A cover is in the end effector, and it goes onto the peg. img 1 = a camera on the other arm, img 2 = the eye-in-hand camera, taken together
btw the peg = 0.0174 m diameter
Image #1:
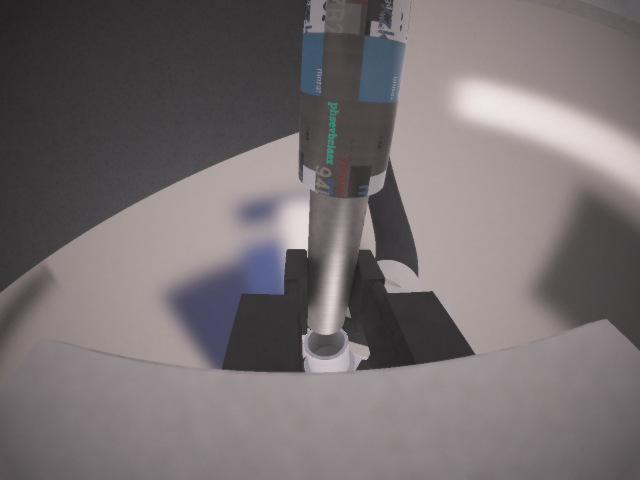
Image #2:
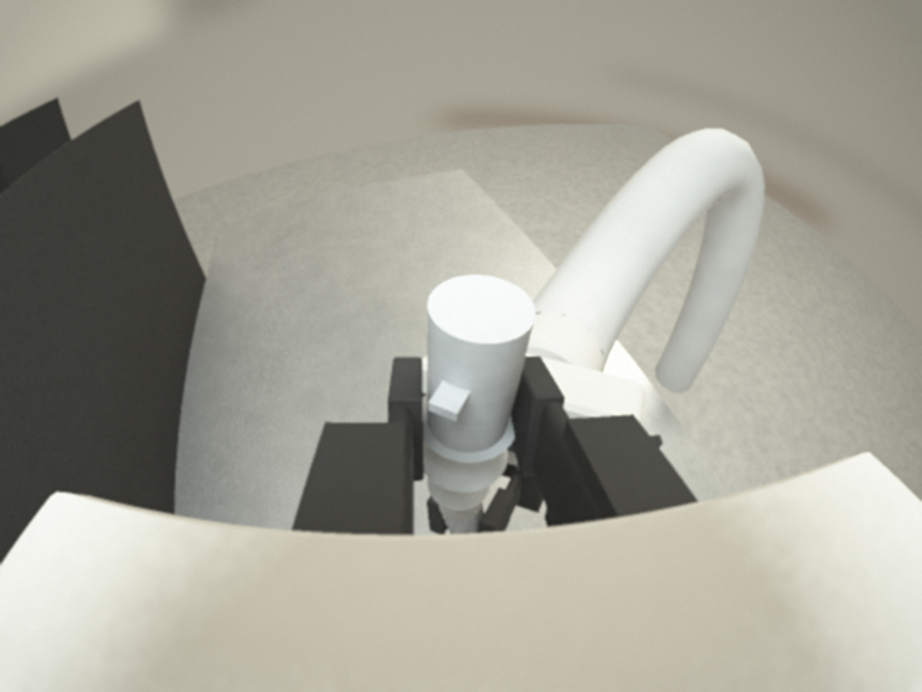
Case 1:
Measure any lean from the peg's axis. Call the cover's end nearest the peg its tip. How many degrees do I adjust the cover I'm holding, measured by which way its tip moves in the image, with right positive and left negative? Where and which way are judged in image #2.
10°
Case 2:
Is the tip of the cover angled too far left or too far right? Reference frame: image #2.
Too far left
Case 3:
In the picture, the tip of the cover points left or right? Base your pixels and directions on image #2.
left
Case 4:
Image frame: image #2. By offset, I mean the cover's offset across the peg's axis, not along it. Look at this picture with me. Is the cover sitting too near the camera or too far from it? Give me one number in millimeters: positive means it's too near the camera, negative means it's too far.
+1 mm
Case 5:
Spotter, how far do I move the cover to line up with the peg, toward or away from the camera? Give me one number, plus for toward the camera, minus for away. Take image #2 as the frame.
-1 mm
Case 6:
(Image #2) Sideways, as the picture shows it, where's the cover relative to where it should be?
Too far right
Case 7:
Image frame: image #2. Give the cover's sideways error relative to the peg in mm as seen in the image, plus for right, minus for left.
+2 mm
